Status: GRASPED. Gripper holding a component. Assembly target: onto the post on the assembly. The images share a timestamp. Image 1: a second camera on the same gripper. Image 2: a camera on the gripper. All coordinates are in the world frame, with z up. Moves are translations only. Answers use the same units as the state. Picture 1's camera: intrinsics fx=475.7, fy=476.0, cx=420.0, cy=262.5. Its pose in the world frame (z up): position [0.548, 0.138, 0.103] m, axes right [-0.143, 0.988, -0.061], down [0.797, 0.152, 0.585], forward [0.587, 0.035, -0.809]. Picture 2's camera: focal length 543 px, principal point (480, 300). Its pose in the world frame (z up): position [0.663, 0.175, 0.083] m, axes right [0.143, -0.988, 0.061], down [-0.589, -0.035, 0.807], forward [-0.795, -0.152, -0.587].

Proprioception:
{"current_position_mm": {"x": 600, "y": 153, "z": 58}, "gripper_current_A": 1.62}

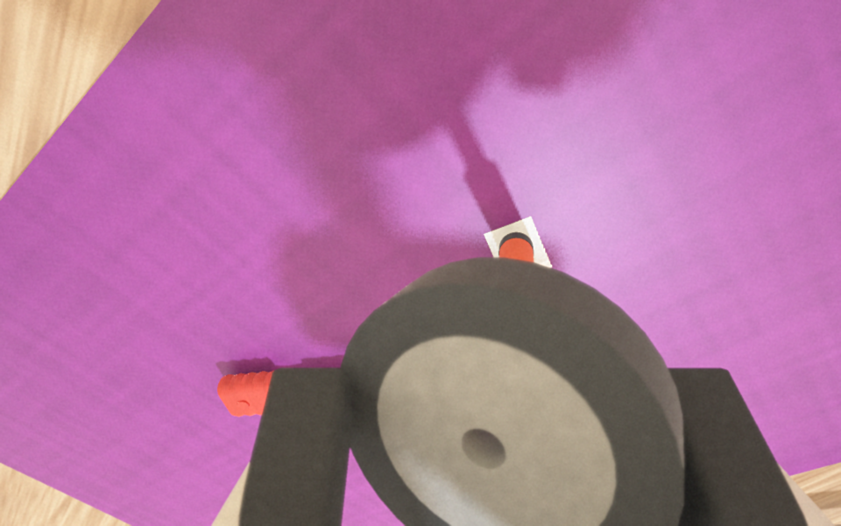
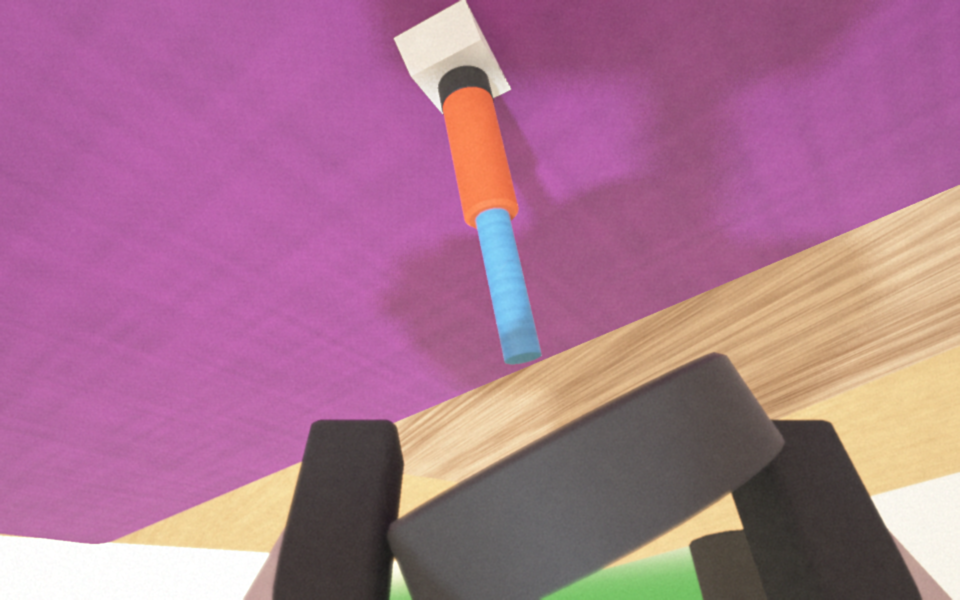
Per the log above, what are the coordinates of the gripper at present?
{"x": 600, "y": 153, "z": 58}

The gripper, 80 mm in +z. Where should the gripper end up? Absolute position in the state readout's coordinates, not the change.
{"x": 600, "y": 153, "z": 138}
